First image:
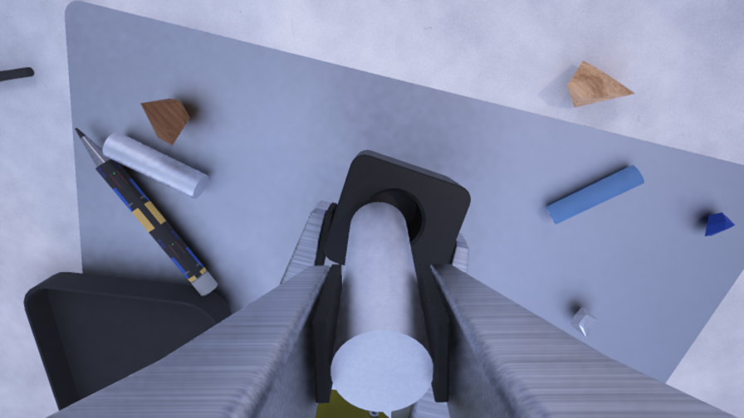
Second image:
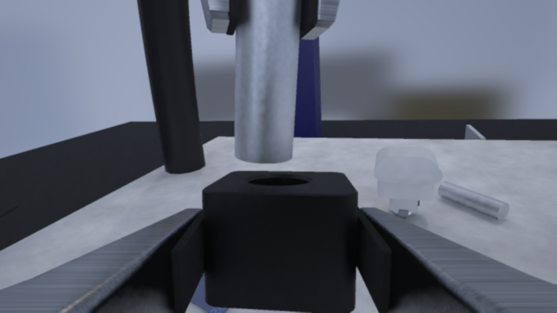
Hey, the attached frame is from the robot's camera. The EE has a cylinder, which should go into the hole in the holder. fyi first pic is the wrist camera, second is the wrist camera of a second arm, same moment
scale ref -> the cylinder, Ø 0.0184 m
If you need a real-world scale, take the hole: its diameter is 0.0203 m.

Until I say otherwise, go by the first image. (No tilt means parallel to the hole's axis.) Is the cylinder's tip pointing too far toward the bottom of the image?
No

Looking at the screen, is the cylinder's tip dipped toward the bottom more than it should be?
No

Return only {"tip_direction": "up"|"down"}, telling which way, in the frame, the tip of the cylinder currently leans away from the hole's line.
{"tip_direction": "up"}

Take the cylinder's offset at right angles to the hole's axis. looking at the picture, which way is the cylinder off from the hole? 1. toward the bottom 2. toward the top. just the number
1

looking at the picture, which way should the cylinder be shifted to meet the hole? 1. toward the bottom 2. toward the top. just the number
2

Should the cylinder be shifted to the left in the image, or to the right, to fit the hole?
It should be shifted to the right.
